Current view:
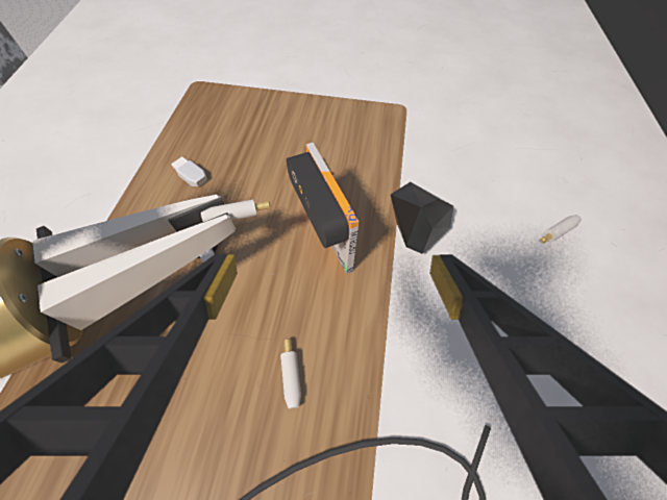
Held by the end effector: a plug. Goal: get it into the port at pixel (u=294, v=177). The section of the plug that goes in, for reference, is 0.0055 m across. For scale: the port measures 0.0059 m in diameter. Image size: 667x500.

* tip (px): (269, 204)
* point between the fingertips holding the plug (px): (227, 212)
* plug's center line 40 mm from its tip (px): (213, 215)
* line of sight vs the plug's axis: 86°
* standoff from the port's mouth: 25.4 mm
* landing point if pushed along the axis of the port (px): (302, 193)
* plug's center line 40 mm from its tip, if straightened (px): (215, 222)
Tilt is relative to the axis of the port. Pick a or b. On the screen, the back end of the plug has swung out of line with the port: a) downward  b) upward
b
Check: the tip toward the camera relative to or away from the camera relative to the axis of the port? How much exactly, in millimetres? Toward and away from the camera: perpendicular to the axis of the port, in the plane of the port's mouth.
Can't tell exactly from this view: somewhere between 24.0 mm toward and 5.0 mm toward. A closer look or another angle would help.
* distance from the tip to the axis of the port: 17.0 mm
